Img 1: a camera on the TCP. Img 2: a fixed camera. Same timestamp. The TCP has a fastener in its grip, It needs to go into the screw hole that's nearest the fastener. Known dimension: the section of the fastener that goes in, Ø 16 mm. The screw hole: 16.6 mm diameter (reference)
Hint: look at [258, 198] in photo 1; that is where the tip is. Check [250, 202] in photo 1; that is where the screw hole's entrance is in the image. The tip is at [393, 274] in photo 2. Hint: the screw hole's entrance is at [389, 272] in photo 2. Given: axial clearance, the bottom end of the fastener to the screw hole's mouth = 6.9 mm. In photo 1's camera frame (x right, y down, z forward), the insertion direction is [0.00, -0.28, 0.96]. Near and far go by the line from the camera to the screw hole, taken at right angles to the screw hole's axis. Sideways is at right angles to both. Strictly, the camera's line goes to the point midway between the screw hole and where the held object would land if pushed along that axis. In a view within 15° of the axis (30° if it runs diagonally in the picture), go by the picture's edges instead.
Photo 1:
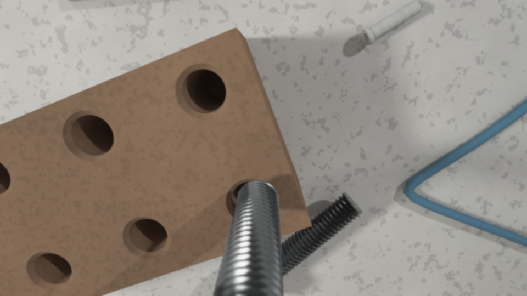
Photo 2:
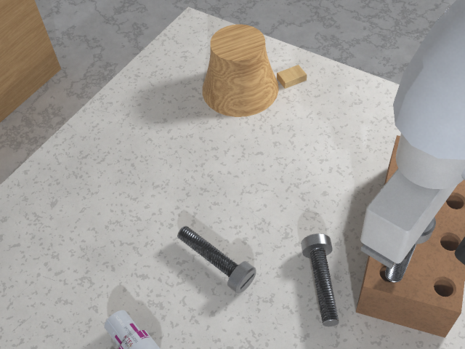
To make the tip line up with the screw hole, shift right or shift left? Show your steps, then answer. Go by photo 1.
Tip at [258, 198], screw hole at [250, 202]
Gap along the axis ≈ 6.9 mm
Pushed straight in, it lands at [258, 190]
Its miss has a component of 7.0 px right
Scale that way ≈ 2.45 px/mm
Offset = 7.0 / 2.45 = 2.9 mm
Answer: left
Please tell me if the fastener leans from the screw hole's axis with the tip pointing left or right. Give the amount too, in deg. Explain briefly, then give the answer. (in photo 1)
Tip at [258, 198]
30 mm back along its center line: [253, 243]
If it were straight, that would be at [256, 244]
The difference has a component of 2.7 px left
At about 3.47 px/mm, that's 2.7 / 3.47 = 0.8 mm
Its rear end leans asin(0.8 / 30) = 2° that way, so its tip points right
Answer: 2° right
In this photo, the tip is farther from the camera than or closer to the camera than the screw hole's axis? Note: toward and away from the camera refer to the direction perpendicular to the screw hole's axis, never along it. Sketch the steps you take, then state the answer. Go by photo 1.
Photo 1: tip at [258, 198], screw hole at [250, 202]
Photo 2: tip at [393, 274], screw hole at [389, 272]
Let g be the gap along the axis, d the offset away from photo 1's camera, and s the offset to the right in photo 1
s ≈ 2.9 mm
In photo 1 it looks -1.7 mm out along the axis: 0.45 g + 0.89 d - 0.02 s = -1.7
In photo 2 it looks 4.1 mm across the axis (right is positive): -0.95 d - 0.3 s = 4.1
Solving: g = 6.7 mm, d = -5.2 mm
Answer: closer
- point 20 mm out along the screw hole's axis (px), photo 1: [248, 228]
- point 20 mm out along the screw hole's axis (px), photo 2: [393, 261]
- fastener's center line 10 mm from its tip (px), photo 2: [395, 269]
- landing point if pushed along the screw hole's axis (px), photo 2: [392, 278]
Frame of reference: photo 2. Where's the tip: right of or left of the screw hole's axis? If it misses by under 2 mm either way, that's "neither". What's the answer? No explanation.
right
